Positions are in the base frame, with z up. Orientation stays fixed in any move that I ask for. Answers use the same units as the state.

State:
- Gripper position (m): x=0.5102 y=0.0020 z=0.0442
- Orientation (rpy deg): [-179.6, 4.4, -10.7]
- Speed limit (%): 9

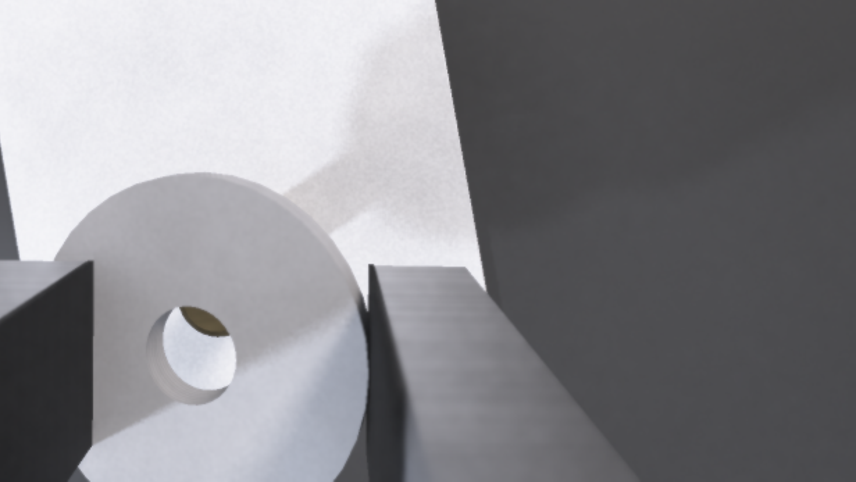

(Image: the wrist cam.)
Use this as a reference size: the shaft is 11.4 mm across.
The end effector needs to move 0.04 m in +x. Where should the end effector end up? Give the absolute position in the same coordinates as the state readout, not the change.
x=0.5502 y=0.0020 z=0.0442
